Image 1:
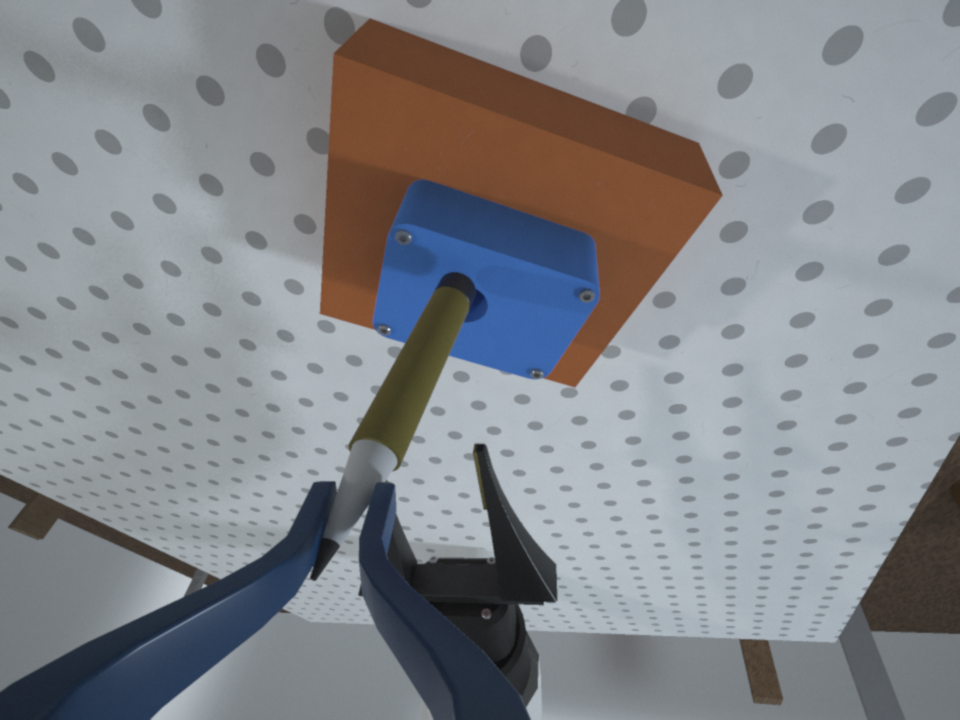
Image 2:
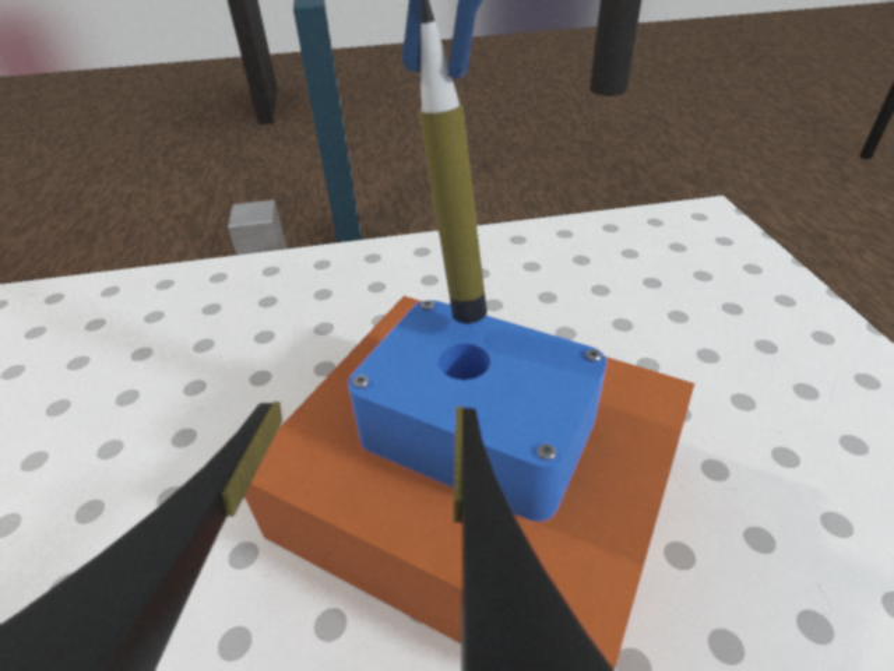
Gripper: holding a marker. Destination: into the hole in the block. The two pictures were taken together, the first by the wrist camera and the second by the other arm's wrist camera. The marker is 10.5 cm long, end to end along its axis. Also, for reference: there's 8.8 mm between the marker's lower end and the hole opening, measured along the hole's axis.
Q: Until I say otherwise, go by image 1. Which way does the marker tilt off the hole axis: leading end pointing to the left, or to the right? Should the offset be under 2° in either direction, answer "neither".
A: right

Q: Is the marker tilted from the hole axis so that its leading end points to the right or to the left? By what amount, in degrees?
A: 8° right

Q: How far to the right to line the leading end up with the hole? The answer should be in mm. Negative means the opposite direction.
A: 3

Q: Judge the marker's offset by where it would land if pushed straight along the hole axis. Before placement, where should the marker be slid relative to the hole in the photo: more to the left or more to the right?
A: It should be slid more to the right.

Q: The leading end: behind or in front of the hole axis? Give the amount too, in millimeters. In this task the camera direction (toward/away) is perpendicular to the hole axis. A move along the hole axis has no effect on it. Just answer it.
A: 15 mm in front

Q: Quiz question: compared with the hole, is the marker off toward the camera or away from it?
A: Toward it

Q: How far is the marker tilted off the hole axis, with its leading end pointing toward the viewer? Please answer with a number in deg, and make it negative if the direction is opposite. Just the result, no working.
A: -4

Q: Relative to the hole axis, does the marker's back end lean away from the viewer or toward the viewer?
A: toward
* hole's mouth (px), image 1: (463, 304)
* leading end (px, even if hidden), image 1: (458, 287)
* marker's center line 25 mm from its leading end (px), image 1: (437, 329)
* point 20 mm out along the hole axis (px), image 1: (456, 340)
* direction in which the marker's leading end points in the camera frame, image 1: [0.25, -0.66, 0.71]
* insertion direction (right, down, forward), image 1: [0.12, -0.74, 0.66]
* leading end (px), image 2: (470, 315)
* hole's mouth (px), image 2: (464, 361)
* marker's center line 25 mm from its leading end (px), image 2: (461, 255)
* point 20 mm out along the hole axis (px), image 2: (463, 318)
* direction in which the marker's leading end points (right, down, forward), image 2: [0.14, 0.82, 0.56]
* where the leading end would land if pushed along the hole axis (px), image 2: (470, 333)
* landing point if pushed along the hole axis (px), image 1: (461, 271)
